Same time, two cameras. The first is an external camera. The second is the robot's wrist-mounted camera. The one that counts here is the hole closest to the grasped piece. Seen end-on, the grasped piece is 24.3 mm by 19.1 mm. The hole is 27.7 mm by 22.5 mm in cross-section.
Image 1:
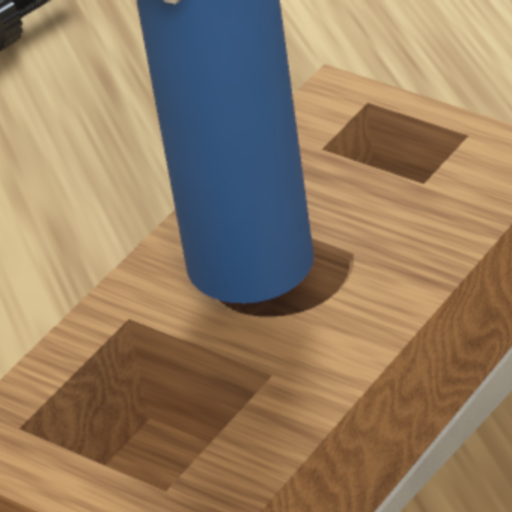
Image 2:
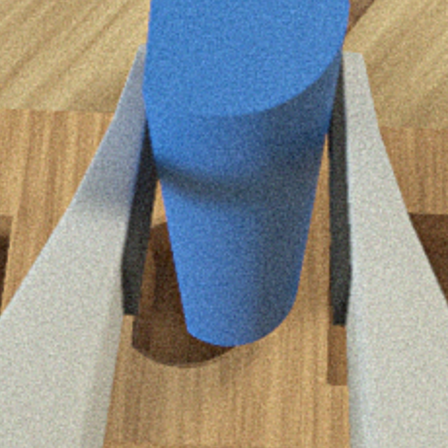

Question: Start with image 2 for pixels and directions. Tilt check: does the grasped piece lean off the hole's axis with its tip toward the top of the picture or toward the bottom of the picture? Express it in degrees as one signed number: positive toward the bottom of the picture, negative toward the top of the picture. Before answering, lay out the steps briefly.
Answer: Tip at [230, 278]
50 mm back along its center line: [228, 183]
If it were straight, that would be at [227, 183]
The difference has a component of 0.8 px toward the top of the picture
At about 6.83 px/mm, that's 0.8 / 6.83 = 0.1 mm
Its rear end leans asin(0.1 / 50) = 0° that way
=> 0
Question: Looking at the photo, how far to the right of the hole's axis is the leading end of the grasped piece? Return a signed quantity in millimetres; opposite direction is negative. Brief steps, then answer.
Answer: Tip at [230, 278], hole at [188, 287]
Gap along the axis ≈ 7.5 mm
Pushed straight in, it lands at [231, 289]
Its miss has a component of 42.8 px right
Scale that way ≈ 5.42 px/mm
Offset = 42.8 / 5.42 = 7.9 mm
=> 7.9
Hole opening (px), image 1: [277, 265]
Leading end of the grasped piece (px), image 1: [250, 259]
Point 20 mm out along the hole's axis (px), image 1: [265, 184]
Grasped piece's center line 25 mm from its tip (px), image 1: [233, 155]
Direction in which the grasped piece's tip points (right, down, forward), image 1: [0.07, 0.70, 0.71]
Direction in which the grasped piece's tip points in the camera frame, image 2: [-0.02, 0.38, 0.93]
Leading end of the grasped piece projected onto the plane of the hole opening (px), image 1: [254, 289]
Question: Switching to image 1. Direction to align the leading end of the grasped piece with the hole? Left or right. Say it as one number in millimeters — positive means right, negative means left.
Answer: 5.0
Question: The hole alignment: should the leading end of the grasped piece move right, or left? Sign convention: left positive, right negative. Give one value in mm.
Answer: -5.0
